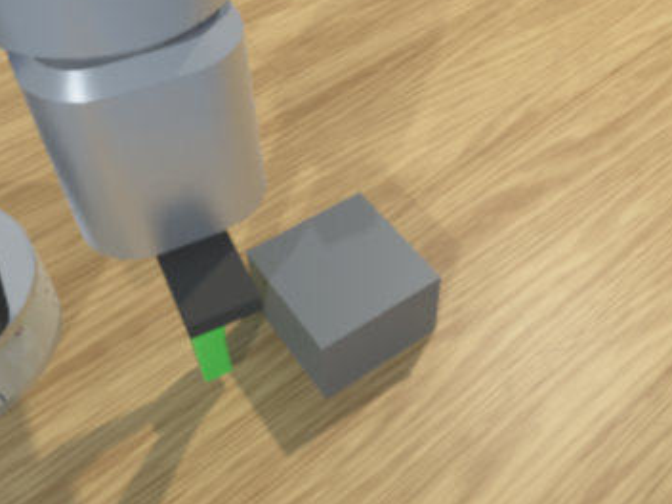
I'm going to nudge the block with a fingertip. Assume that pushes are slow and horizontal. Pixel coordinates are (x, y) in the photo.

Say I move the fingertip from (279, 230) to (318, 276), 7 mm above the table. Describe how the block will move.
It slides along with almost no turn.
